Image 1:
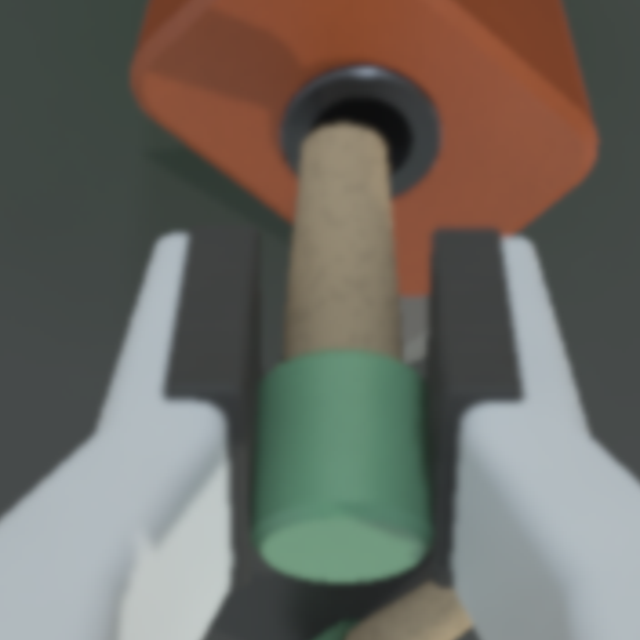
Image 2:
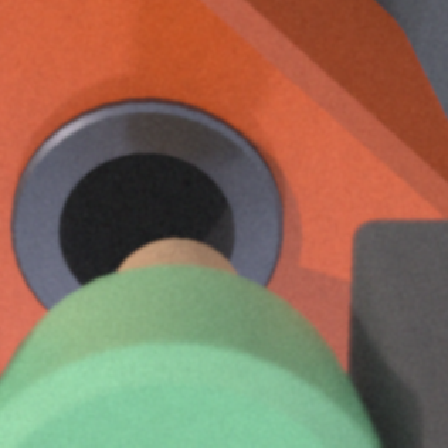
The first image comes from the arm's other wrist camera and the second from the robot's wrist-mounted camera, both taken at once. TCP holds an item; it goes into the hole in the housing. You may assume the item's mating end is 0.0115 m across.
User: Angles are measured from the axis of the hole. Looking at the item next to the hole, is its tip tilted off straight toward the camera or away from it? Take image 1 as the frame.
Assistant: Its tip is tilted off toward the camera.
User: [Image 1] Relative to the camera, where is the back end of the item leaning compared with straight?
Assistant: Away from the camera
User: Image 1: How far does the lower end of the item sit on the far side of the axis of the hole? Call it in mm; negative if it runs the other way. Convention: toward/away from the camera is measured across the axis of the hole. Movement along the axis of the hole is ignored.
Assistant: -2.4
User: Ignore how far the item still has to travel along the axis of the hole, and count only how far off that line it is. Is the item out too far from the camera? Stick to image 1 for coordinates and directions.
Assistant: No
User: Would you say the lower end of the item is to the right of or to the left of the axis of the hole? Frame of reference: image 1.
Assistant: Left
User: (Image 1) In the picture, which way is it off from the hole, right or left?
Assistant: left
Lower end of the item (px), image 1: [343, 150]
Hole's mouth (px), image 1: [361, 140]
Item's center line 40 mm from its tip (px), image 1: [342, 519]
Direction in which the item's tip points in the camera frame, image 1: [-0.01, -0.72, 0.69]
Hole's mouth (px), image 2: [146, 233]
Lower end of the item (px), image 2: [176, 310]
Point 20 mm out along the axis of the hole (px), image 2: [139, 421]
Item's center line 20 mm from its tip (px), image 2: [174, 402]
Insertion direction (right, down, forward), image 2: [0.00, -0.27, 0.96]
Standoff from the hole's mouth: 5.5 mm
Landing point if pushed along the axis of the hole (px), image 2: [176, 265]
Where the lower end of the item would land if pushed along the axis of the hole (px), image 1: [343, 122]
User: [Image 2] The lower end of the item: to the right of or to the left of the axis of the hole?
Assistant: Right
